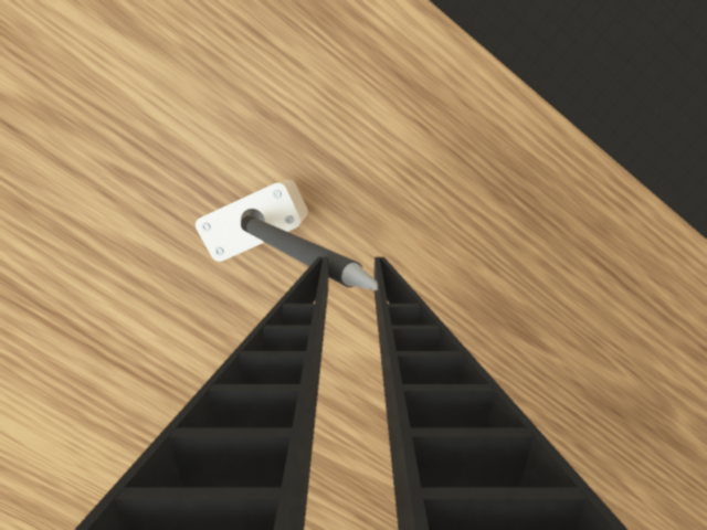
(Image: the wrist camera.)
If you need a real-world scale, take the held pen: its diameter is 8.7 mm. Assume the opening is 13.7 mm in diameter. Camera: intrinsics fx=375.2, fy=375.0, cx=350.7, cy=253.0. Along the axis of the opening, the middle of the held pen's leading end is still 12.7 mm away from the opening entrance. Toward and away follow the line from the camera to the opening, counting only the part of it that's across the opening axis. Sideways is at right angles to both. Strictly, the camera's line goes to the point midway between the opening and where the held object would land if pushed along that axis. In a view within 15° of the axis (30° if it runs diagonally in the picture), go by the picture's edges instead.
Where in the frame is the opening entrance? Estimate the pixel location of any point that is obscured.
(252, 220)
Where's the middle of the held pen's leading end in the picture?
(247, 223)
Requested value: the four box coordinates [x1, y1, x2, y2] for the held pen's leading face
[241, 217, 254, 229]
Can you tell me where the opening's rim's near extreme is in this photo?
(263, 214)
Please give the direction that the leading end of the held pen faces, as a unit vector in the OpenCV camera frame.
[-0.56, -0.23, 0.80]
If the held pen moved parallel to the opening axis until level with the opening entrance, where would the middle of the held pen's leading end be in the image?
(253, 219)
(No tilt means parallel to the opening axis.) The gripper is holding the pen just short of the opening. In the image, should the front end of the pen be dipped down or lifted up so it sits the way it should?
down
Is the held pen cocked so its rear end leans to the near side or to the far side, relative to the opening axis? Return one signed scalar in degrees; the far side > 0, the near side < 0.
-29.3
